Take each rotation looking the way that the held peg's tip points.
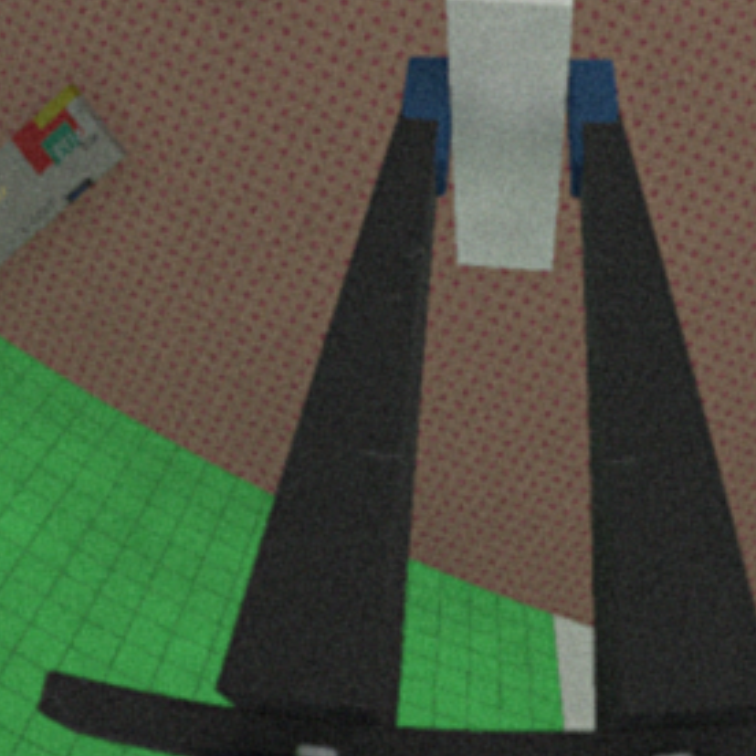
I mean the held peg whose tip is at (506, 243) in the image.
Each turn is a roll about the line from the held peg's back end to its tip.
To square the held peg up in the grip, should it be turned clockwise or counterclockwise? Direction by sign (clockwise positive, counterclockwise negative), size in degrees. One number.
-4
